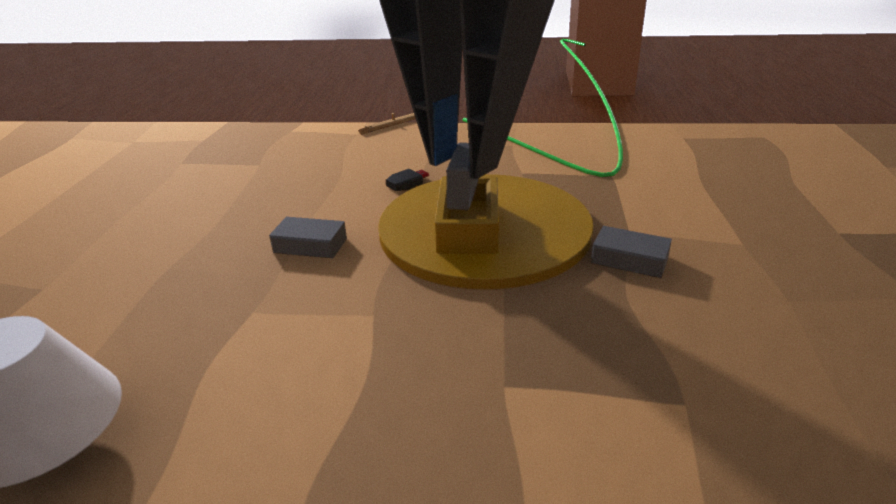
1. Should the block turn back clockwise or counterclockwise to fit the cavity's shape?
counterclockwise
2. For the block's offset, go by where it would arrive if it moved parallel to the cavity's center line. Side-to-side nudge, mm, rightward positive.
2.2 mm
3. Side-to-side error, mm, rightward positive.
-2.2 mm
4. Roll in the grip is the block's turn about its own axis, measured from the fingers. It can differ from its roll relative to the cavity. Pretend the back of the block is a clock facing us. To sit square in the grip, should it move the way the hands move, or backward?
It should move the way the hands move, 29°.
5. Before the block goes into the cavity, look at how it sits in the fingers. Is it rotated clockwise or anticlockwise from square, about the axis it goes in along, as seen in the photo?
It's rotated anticlockwise from square.
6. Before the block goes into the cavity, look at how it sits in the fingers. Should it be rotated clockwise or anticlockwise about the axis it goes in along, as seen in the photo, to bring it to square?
It should be rotated clockwise.
